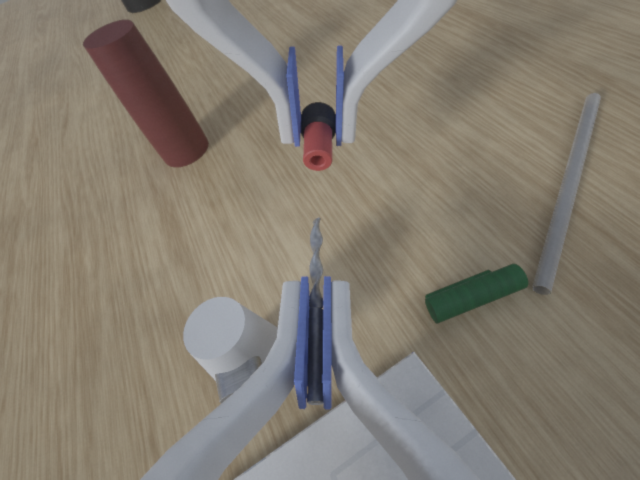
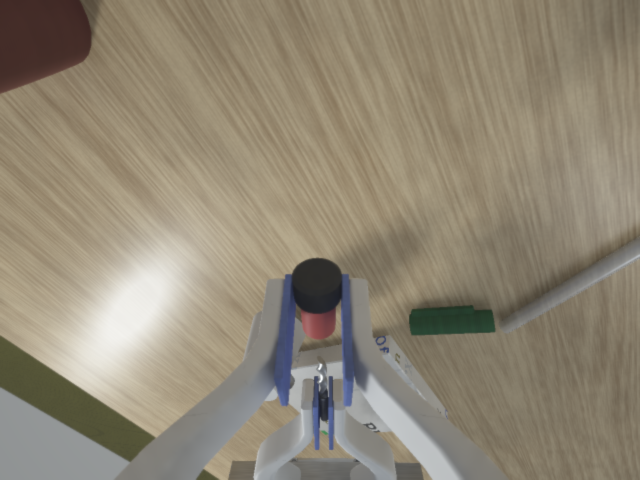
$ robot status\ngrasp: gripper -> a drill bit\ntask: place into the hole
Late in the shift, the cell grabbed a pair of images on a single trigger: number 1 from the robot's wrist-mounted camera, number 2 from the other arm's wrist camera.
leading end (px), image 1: [316, 220]
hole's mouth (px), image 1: [317, 161]
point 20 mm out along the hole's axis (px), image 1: [316, 208]
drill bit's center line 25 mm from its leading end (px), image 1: [316, 295]
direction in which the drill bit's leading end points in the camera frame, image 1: [0.00, -0.86, 0.52]
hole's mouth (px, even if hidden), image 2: [319, 325]
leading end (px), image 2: [320, 360]
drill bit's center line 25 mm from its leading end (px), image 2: [322, 390]
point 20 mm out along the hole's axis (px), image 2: [320, 358]
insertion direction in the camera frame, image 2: [-0.02, -0.73, -0.69]
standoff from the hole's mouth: 23.8 mm
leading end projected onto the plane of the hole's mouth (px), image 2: [319, 321]
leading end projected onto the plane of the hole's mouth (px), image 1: [317, 164]
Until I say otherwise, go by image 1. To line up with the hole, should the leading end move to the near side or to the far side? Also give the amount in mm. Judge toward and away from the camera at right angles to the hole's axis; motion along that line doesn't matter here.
near side, 1.4 mm
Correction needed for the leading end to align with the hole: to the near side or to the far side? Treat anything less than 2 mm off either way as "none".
none
